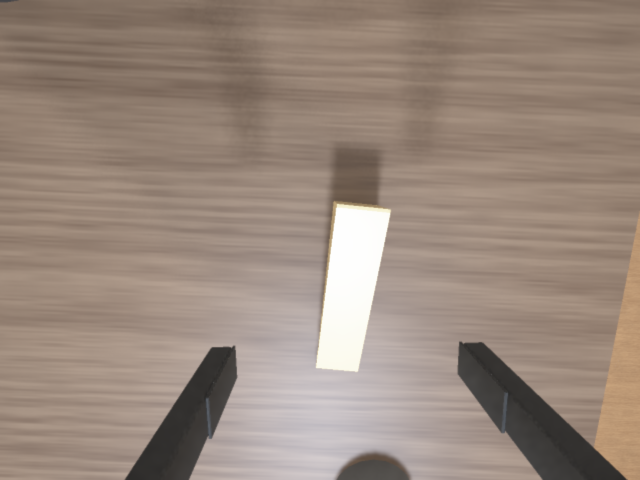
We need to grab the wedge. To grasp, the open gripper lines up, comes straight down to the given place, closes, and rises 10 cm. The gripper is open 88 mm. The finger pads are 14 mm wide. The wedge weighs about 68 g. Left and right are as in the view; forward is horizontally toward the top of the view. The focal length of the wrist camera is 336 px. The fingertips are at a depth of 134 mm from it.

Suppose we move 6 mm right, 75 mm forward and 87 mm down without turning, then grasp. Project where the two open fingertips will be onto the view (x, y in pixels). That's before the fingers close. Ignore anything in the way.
(274, 176) and (417, 173)

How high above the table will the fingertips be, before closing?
15 mm

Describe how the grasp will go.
The fingers miss it, and close on air.

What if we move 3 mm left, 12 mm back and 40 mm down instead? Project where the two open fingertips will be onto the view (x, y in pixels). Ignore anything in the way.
(249, 343) and (418, 340)

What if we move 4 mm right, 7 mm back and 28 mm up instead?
(230, 427) and (505, 422)

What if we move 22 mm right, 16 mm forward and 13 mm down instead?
(292, 310) and (498, 306)

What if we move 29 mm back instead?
(239, 426) and (453, 422)

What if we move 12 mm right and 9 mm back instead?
(268, 381) and (487, 377)

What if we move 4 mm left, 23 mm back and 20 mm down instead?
(239, 384) and (428, 380)
